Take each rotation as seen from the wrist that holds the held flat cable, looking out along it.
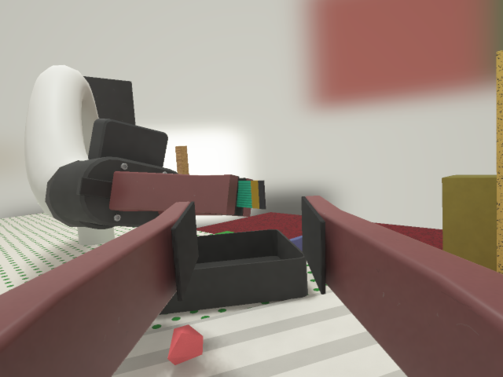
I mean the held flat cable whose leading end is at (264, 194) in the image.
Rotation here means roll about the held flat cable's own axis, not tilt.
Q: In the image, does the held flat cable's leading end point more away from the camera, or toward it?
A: toward
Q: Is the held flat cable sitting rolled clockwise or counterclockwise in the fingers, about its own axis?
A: clockwise
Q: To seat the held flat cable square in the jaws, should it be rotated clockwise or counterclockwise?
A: counterclockwise
